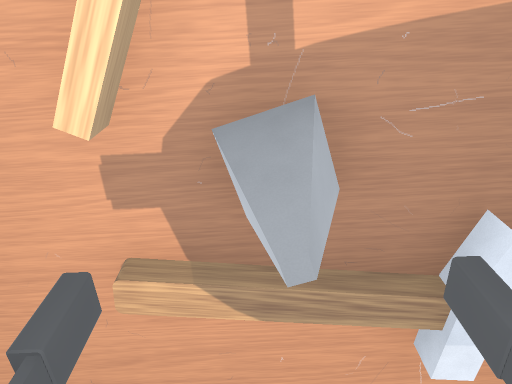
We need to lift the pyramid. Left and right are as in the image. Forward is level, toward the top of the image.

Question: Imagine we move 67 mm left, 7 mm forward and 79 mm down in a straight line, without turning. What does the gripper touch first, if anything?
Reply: The pyramid
